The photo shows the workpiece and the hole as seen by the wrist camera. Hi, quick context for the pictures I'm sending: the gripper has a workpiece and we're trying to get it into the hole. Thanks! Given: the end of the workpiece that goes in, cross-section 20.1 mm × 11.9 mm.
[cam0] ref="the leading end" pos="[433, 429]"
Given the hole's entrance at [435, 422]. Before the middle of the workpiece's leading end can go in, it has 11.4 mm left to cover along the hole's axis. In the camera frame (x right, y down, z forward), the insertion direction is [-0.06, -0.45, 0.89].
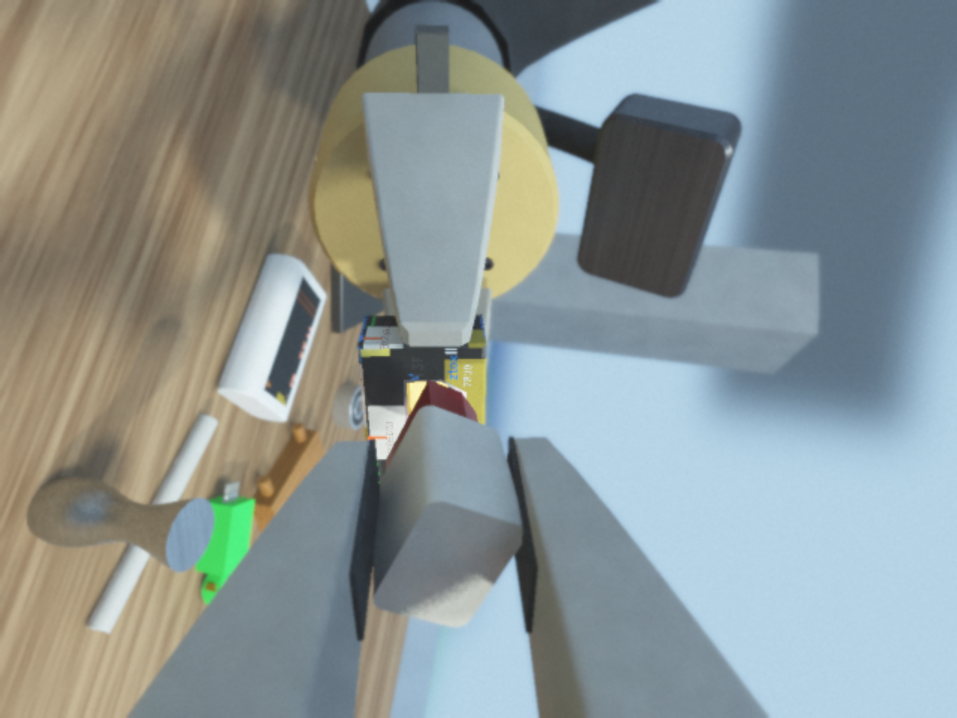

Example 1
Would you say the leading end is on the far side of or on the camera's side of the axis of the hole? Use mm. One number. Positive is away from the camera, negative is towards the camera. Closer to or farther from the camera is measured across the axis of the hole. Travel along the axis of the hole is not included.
-5.7
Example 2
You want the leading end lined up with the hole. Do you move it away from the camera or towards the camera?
away
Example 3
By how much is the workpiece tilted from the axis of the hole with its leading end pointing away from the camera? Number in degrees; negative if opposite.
0.3
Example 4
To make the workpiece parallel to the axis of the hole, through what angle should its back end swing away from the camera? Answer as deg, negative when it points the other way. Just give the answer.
0.3
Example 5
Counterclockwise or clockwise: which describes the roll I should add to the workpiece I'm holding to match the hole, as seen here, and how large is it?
Counterclockwise, 26.5°.
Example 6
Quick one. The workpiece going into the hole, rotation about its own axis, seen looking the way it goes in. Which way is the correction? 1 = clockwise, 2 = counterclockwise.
2
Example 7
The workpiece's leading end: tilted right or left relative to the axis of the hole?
left
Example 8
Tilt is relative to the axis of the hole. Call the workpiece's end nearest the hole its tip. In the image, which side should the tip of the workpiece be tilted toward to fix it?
Right
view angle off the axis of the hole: 33.1°
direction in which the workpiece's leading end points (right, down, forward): [-0.13, -0.45, 0.89]
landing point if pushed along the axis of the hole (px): [433, 400]
